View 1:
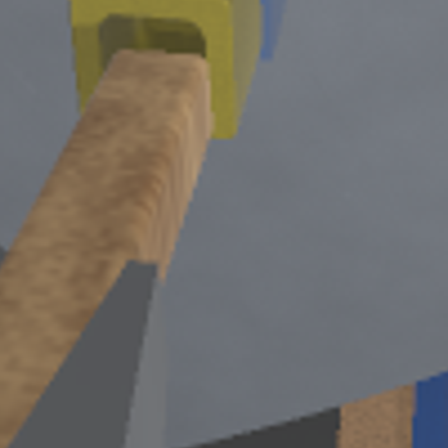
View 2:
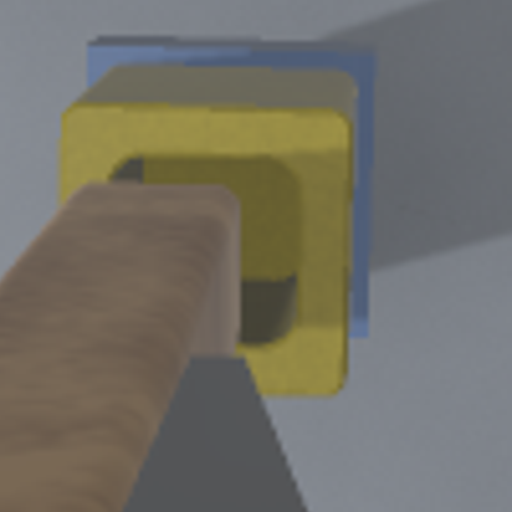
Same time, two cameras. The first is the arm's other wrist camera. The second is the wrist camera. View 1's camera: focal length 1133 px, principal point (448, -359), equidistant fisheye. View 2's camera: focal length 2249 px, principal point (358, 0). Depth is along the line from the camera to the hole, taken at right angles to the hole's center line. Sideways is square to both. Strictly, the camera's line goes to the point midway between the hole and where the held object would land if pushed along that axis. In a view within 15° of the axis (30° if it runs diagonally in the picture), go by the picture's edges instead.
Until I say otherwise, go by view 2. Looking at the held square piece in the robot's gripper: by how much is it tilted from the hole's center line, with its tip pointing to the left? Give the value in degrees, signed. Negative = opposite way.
0
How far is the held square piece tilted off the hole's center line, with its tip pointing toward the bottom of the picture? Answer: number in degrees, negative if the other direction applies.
0
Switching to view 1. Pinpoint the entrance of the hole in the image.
(151, 66)
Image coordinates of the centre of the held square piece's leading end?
(163, 92)
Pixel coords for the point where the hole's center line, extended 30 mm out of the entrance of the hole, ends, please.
(87, 203)
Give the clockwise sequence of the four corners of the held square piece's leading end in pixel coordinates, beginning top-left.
(116, 50), (204, 56), (210, 133), (124, 126)
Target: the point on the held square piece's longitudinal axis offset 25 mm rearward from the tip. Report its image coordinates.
(111, 213)
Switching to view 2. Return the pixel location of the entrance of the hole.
(203, 251)
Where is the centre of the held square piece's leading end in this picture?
(154, 267)
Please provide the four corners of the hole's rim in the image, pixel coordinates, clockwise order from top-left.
(111, 154), (300, 160), (295, 347), (107, 341)
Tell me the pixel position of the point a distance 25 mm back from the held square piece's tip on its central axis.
(109, 356)
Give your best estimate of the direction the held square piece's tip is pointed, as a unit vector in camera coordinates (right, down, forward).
[0.01, -0.08, 1.00]
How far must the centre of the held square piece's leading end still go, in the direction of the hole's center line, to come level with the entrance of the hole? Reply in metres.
0.006 m
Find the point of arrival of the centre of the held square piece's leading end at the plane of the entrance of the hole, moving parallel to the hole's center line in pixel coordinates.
(163, 249)
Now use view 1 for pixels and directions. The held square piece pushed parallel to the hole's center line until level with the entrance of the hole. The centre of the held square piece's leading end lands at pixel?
(174, 68)
